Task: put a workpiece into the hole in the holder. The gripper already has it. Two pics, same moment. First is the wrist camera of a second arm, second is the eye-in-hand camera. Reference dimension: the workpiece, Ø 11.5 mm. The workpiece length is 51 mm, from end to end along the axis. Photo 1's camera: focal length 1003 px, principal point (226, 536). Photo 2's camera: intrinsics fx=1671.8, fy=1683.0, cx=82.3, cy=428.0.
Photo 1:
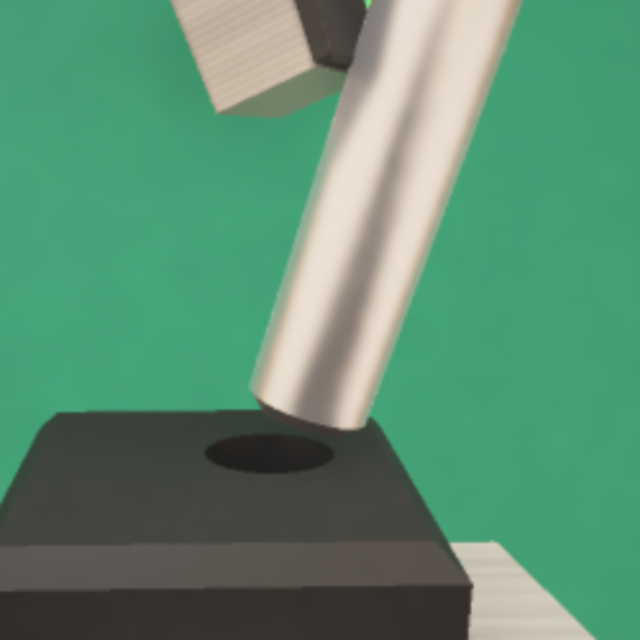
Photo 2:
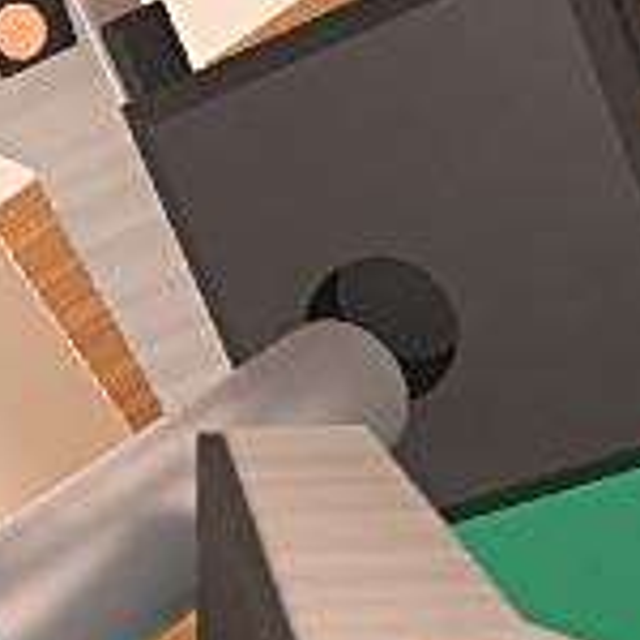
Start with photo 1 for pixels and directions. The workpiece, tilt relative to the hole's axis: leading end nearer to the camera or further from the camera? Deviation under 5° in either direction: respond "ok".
ok
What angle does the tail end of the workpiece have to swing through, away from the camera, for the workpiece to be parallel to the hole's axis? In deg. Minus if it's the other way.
0.8
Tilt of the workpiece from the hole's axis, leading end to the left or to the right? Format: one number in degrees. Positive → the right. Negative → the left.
-16.9
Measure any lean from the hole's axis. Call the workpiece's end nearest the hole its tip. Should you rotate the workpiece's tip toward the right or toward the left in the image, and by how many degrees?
Toward the right, 16.9°
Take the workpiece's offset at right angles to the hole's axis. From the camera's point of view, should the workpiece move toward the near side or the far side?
Toward the near side.
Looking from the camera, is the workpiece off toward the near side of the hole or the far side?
Far side
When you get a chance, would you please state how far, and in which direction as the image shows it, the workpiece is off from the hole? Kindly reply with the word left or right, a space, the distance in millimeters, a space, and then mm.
right 3.0 mm
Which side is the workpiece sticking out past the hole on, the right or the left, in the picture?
right
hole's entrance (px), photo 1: (269, 452)
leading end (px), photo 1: (302, 418)
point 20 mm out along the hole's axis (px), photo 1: (272, 227)
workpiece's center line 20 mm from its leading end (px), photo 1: (375, 205)
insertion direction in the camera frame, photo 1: [0.00, 0.92, 0.38]
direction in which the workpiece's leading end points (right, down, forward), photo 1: [-0.29, 0.87, 0.40]
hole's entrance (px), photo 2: (380, 332)
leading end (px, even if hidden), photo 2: (348, 385)
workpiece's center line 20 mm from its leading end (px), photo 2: (214, 483)
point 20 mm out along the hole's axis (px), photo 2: (329, 411)
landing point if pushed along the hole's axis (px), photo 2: (354, 376)
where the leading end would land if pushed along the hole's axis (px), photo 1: (301, 443)
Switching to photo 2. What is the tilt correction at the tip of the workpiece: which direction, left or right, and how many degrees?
Left, 16.1°
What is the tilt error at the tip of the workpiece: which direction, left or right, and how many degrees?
Right, 16.1°
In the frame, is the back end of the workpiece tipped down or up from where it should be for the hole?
down
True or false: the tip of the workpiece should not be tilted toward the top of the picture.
True
